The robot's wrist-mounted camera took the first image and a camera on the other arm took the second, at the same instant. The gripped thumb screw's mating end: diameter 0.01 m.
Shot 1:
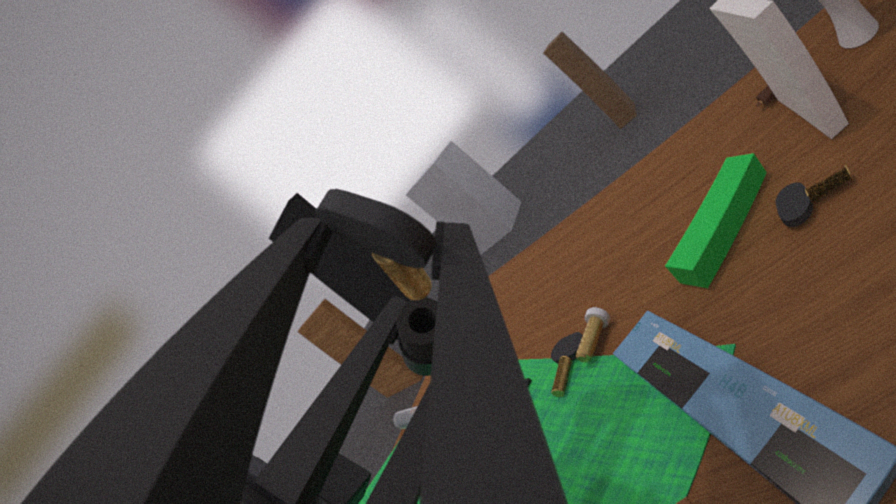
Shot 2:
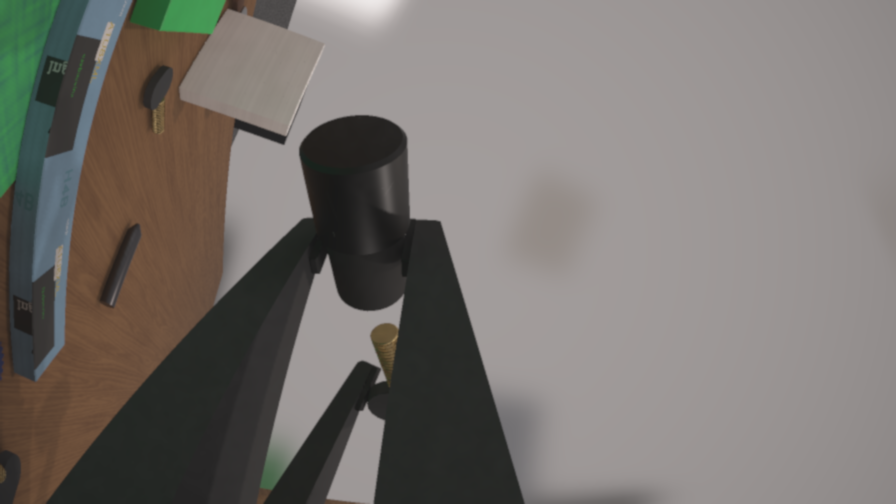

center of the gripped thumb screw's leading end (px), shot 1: [417, 286]
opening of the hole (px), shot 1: [422, 320]
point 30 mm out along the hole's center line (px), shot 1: [418, 287]
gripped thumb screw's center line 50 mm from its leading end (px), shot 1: [361, 211]
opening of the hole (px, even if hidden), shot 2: [371, 283]
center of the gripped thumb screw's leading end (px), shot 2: [384, 332]
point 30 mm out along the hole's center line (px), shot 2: [381, 341]
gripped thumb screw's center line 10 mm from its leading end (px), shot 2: [390, 352]
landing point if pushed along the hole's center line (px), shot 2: [376, 279]
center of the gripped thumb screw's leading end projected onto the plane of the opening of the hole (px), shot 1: [421, 316]

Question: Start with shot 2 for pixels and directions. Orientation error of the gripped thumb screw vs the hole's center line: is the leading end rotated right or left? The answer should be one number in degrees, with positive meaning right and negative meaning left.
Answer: -6.8

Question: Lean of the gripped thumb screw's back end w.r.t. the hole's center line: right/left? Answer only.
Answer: right

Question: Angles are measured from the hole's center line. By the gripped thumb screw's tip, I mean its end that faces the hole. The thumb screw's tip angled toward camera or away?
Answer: away

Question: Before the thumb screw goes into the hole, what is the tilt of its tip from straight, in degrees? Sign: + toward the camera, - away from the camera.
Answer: -11.0°

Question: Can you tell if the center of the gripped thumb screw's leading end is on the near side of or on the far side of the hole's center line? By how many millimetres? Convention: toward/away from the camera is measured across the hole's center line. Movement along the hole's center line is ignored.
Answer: far side, 1 mm

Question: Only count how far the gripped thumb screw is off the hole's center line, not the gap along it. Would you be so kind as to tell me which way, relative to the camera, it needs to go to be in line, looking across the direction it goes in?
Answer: Toward the camera

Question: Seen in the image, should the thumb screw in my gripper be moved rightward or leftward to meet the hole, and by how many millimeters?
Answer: Leftward, 1 mm

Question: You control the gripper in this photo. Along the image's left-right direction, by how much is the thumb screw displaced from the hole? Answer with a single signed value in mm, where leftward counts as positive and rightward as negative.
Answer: -1 mm

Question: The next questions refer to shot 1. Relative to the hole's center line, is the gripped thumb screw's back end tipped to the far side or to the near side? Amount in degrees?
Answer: near side, 2.4°
